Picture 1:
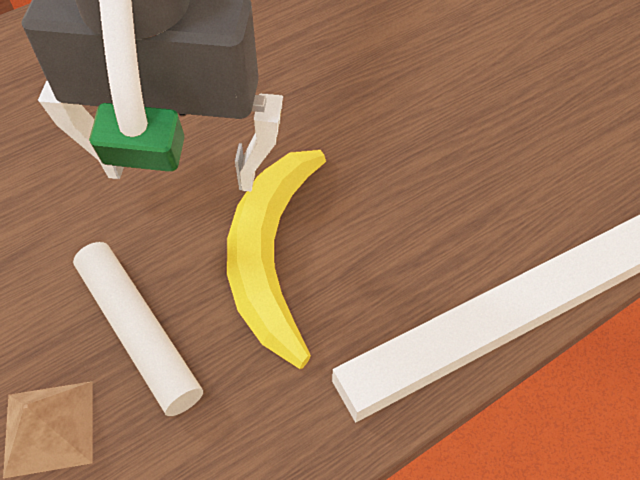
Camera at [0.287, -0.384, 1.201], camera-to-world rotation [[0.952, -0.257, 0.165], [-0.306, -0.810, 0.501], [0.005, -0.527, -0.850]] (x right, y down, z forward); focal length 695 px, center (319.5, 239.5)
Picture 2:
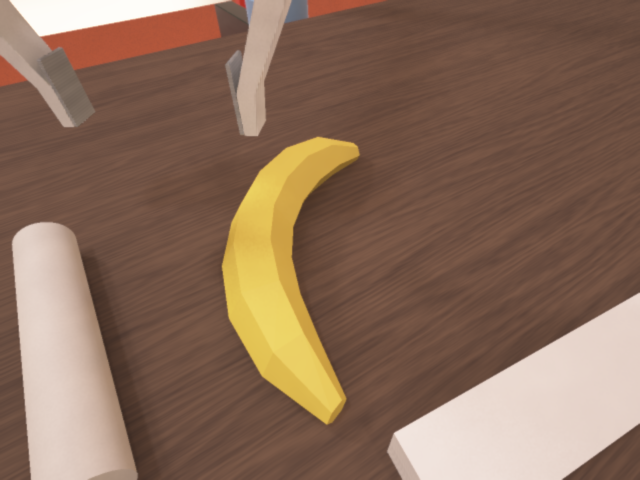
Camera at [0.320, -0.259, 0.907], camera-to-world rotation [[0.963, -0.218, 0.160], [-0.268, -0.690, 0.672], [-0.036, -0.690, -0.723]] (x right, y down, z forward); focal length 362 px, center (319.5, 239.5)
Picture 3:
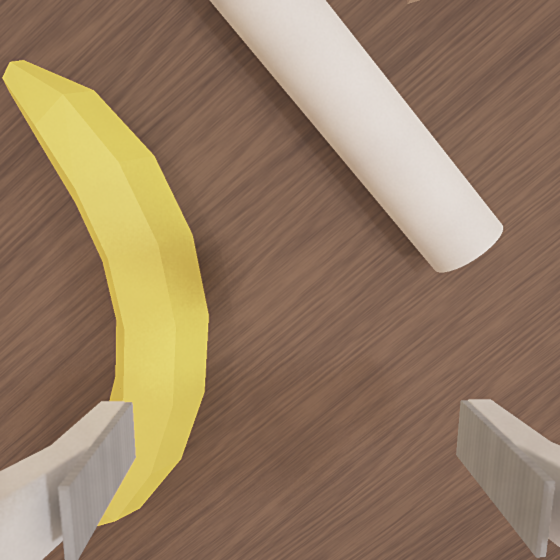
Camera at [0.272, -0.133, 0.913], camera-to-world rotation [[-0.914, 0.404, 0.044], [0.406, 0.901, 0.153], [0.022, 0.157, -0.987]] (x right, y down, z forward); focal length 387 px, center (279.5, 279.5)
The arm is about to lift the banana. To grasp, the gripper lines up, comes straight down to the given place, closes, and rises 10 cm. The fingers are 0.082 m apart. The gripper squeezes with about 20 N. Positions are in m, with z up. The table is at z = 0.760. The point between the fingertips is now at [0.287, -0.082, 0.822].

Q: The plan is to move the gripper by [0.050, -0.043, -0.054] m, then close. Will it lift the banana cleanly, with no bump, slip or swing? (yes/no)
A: yes
